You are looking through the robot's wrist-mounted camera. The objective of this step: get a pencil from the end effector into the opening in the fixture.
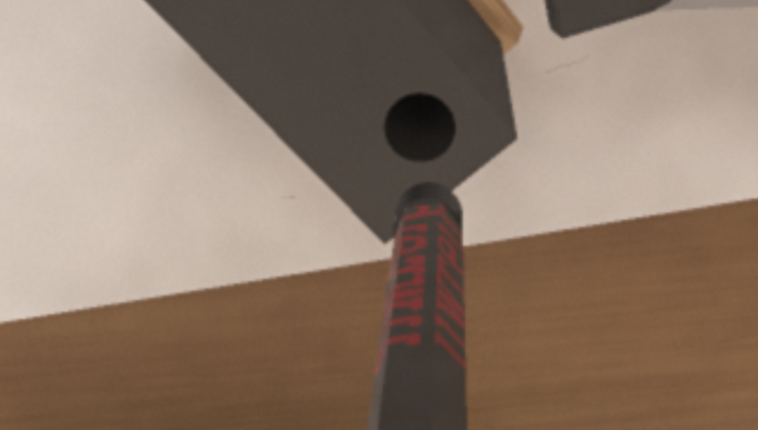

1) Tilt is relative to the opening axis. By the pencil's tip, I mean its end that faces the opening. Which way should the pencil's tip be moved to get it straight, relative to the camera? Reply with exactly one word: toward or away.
toward

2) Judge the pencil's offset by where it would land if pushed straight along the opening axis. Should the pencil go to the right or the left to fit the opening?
It should go to the left.

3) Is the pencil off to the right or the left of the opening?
It's off to the right.

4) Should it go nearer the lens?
Yes

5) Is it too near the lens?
No
